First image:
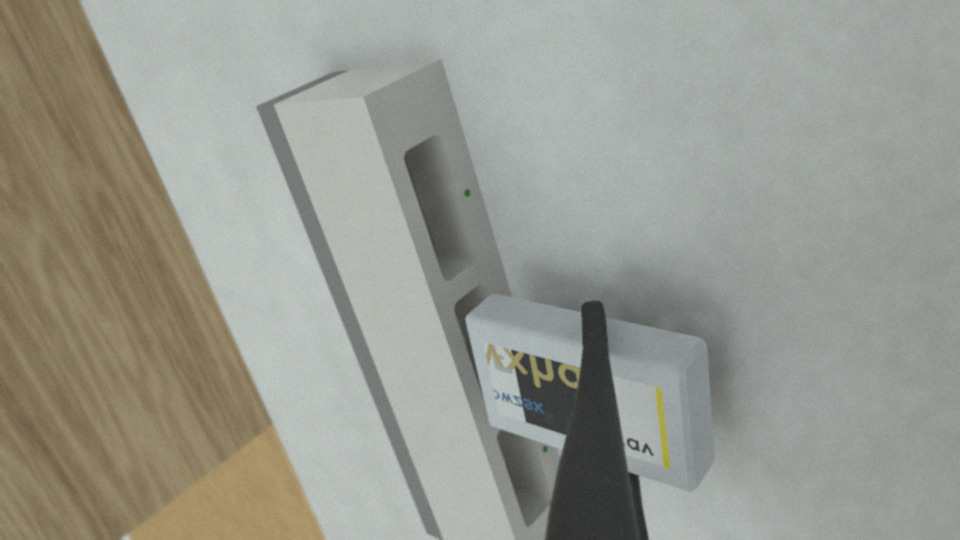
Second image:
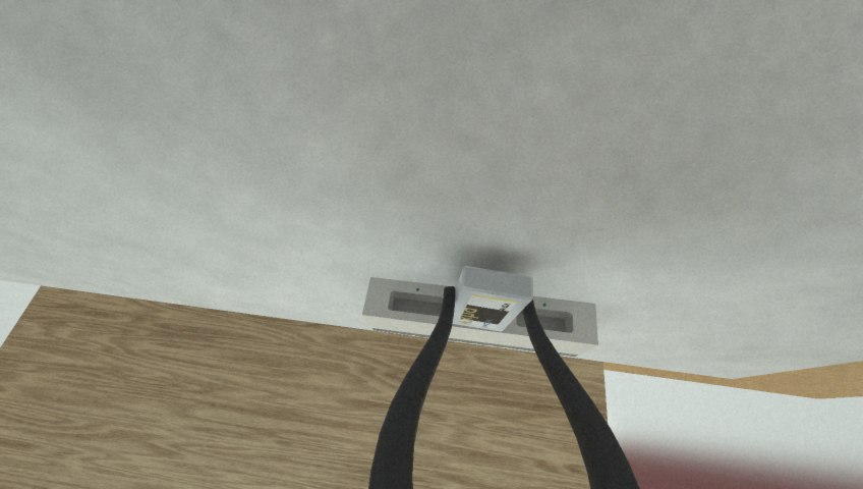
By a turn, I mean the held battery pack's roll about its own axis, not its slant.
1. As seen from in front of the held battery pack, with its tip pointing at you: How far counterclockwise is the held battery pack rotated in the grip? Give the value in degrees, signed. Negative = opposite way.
+2
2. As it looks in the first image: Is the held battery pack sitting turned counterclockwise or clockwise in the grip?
Clockwise
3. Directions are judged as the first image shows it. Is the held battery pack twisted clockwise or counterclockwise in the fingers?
Clockwise
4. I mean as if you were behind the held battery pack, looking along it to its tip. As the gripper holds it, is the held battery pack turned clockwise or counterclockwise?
Clockwise
